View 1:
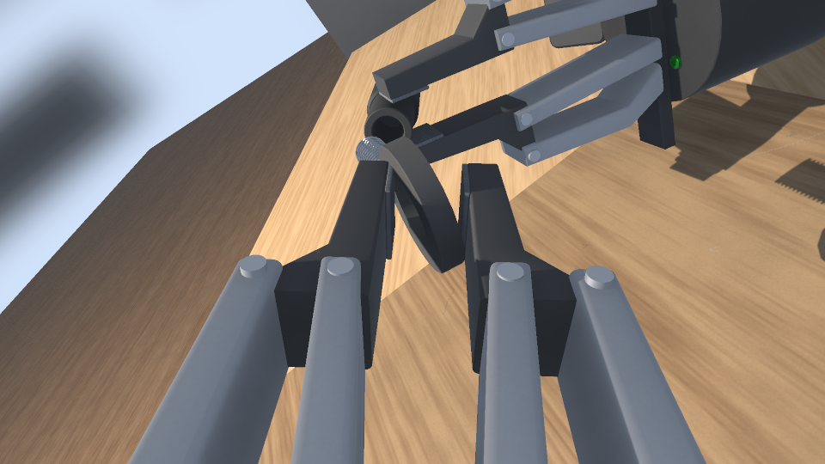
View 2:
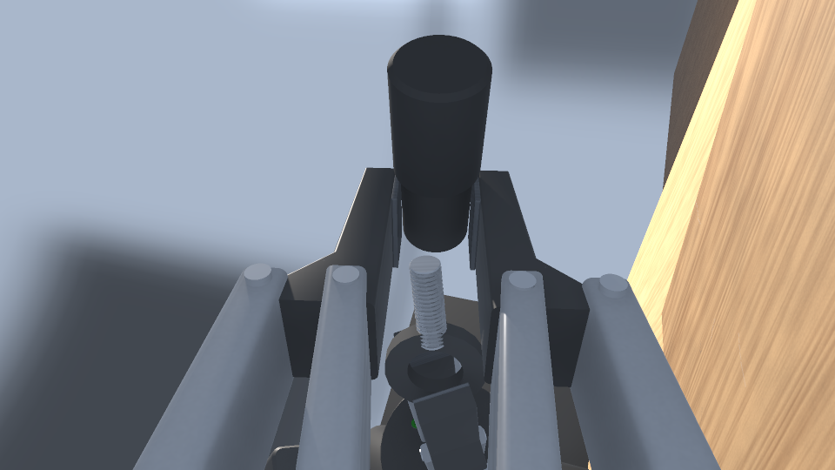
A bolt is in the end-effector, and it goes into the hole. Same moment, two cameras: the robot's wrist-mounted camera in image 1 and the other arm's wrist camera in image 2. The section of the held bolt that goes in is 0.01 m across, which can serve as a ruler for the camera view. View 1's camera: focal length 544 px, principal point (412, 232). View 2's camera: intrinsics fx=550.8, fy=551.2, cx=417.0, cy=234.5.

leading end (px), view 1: (370, 151)
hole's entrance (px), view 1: (388, 131)
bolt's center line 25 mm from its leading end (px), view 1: (396, 180)
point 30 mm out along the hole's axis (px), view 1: (380, 165)
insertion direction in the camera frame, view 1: [0.04, -0.49, 0.87]
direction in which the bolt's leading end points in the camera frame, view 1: [-0.36, -0.44, 0.82]
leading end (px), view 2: (424, 263)
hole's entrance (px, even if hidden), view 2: (435, 226)
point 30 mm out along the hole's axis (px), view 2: (433, 285)
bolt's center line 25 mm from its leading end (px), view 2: (431, 327)
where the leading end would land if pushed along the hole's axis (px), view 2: (425, 217)
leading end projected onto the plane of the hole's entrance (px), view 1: (376, 127)
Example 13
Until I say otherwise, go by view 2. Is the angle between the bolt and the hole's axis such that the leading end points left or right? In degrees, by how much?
5 deg left
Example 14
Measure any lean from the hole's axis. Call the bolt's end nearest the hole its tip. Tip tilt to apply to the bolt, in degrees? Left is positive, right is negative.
-5°
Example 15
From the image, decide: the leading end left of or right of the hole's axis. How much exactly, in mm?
3 mm left
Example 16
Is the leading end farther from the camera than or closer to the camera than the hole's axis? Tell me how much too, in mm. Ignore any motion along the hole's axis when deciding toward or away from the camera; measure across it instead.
3 mm farther
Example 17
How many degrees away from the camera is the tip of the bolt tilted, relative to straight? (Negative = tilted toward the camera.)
22°
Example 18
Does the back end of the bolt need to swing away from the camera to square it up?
Yes
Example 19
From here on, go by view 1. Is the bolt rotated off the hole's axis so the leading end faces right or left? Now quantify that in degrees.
22 deg left
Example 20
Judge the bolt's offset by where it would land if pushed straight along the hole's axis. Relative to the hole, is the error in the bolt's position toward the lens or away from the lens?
Toward the lens
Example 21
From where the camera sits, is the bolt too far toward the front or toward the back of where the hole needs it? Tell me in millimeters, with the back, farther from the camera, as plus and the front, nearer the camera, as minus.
-1 mm
